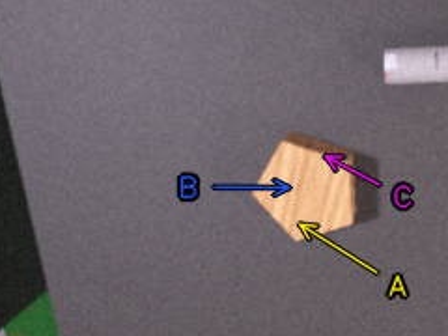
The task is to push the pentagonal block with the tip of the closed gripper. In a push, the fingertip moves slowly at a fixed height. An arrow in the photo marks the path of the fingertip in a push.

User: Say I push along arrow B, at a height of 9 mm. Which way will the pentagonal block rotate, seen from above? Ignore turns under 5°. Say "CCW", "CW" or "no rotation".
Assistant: no rotation

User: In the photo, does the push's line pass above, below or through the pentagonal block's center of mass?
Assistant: Through it

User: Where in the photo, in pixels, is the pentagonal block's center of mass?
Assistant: (309, 187)

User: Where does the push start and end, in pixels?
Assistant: From (214, 187) to (289, 187)
